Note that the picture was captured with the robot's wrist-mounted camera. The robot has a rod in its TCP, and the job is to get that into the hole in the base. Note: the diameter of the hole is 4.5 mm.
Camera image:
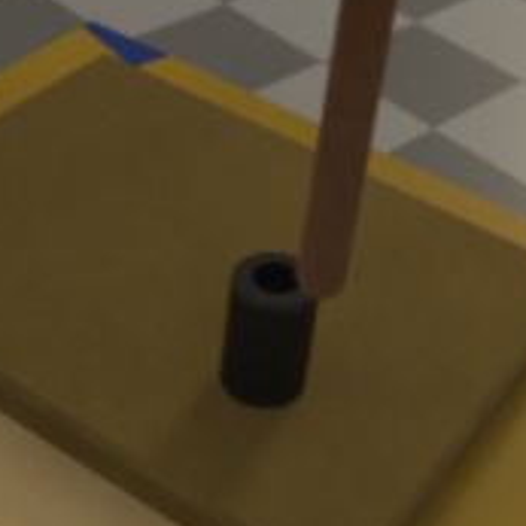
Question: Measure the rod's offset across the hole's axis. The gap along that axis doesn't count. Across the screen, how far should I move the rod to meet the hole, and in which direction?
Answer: 3.7 mm to the left
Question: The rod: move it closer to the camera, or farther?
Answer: Farther
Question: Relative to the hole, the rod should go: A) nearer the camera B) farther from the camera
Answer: B
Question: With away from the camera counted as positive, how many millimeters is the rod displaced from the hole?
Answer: -10.2 mm
